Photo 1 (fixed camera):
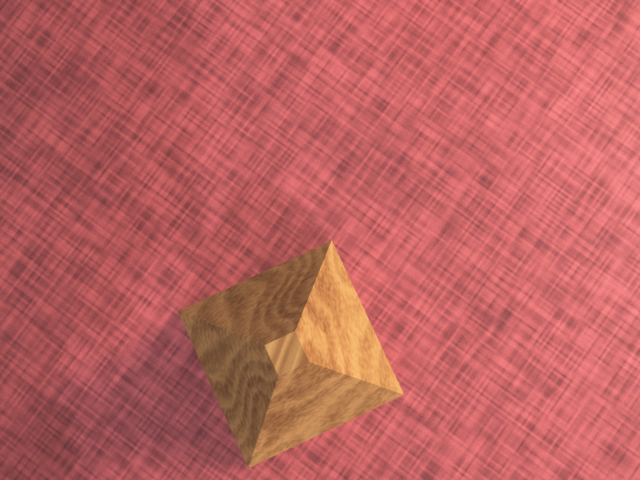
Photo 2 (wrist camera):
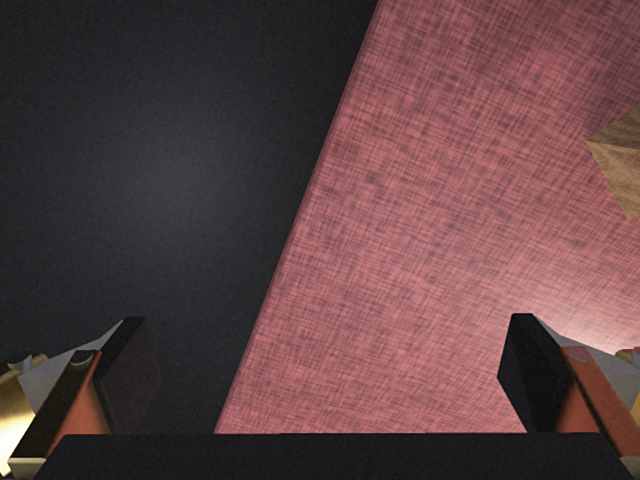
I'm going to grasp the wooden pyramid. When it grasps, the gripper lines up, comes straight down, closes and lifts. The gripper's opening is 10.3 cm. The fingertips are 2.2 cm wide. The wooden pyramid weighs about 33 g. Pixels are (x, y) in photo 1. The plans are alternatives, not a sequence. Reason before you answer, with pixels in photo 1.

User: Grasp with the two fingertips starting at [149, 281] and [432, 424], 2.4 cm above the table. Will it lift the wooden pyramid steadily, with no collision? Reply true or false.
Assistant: Way in: clear.
The fingers overlap it by 1.5 cm from their tips.
They meet a corner or a slope.
That's too steep for friction to hold.
Answer: false

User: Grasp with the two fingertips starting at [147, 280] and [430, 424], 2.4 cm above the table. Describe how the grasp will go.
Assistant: Way in: clear.
The fingers overlap it by 1.6 cm from their tips.
They meet a corner or a slope.
That's too steep for friction to hold.
Answer: It slips out of the fingers as they lift.
